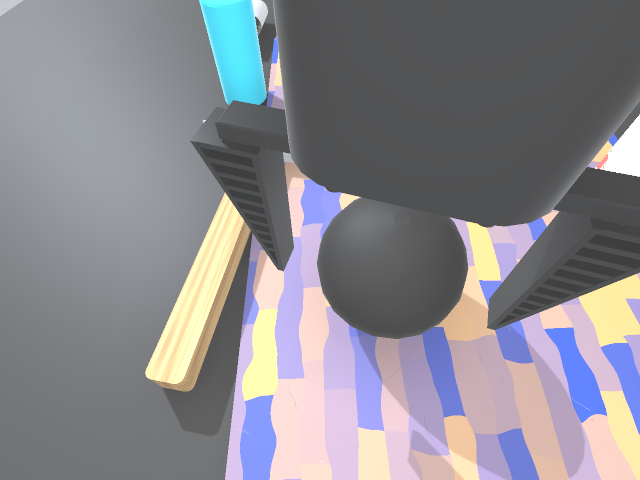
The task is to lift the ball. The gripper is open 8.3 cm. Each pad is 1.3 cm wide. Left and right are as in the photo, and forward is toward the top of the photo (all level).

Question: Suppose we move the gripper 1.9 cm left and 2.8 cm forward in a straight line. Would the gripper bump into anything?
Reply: Yes.
